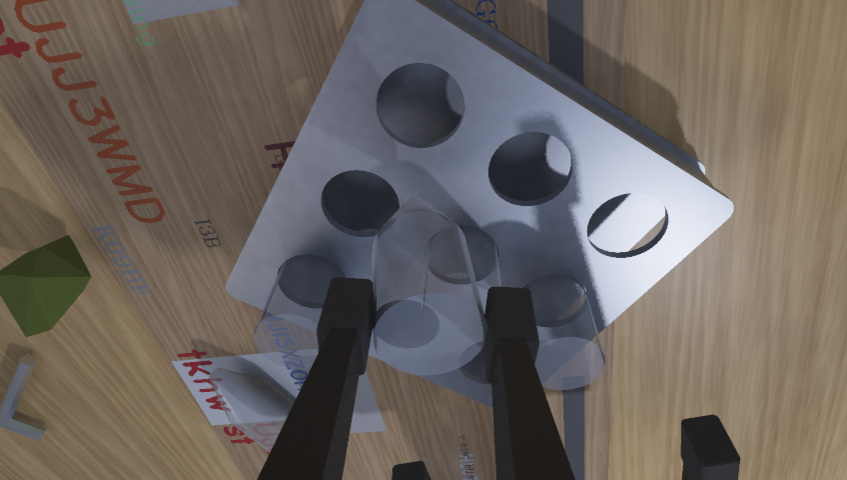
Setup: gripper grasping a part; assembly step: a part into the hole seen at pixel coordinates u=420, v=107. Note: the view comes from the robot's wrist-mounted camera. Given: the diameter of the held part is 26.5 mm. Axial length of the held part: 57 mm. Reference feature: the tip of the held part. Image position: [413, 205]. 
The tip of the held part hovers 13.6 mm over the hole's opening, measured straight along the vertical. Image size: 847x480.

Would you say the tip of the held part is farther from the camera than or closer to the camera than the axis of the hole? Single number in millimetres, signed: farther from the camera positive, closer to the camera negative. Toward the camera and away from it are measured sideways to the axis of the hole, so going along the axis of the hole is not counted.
27.0

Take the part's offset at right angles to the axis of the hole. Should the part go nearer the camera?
Yes

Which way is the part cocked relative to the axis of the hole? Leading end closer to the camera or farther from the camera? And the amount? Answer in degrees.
Farther, 1°

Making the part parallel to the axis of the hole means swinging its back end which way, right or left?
Left

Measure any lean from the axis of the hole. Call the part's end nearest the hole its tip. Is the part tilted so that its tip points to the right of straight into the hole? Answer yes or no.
no

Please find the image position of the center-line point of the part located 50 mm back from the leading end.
[428, 315]

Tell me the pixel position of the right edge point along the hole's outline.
[464, 113]

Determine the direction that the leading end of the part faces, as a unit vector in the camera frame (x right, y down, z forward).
[-0.08, -0.58, 0.81]

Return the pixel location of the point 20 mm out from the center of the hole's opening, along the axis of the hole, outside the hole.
[416, 135]

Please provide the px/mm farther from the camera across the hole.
3.1

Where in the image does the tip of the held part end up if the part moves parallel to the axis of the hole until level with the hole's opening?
[416, 184]

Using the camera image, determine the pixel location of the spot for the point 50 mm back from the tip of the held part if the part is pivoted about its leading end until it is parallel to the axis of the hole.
[401, 316]
